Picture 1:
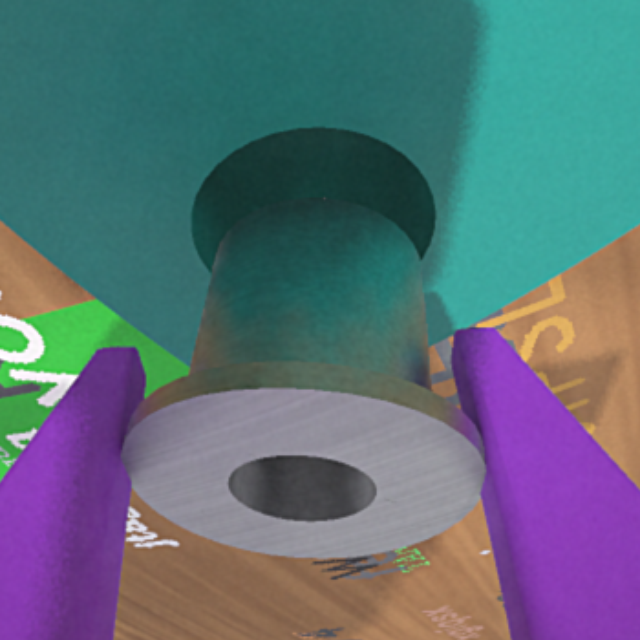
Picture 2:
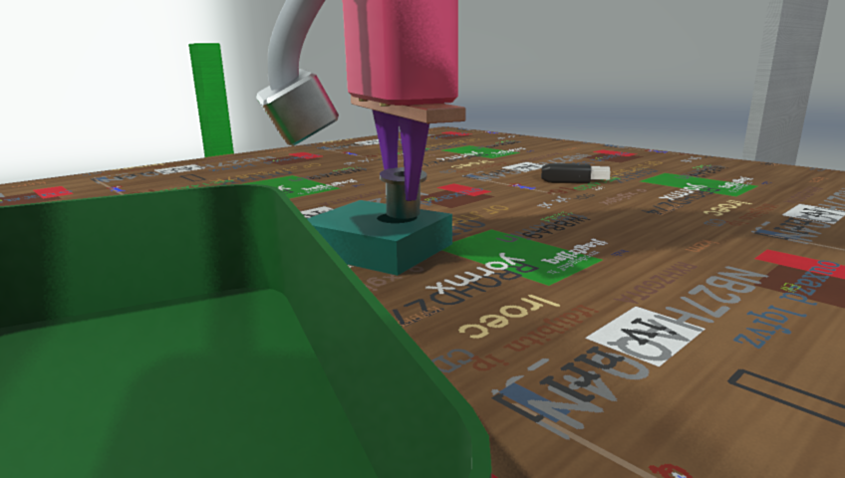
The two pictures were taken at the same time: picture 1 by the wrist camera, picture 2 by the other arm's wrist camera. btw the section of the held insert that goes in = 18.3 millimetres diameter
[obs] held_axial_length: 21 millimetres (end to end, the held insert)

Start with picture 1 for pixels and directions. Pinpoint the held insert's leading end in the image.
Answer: (317, 277)
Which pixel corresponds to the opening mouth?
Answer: (314, 230)
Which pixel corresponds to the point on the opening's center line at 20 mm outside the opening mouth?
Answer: (327, 419)
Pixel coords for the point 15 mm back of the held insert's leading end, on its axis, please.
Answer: (307, 417)
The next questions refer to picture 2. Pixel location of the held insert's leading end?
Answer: (403, 212)
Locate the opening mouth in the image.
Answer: (397, 217)
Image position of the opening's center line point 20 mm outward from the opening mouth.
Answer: (395, 181)
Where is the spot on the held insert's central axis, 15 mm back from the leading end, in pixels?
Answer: (403, 185)
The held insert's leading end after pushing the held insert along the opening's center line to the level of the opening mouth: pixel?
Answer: (403, 216)
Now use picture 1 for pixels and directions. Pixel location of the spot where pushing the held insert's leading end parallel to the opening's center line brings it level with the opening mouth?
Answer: (316, 259)
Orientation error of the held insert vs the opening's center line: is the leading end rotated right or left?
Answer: right
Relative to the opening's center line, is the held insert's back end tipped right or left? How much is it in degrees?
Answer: 6° left
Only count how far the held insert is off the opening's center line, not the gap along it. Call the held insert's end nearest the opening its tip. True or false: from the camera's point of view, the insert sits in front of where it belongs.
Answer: False
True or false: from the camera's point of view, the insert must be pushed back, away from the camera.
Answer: False
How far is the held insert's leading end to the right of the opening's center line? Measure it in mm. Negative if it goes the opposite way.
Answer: 0
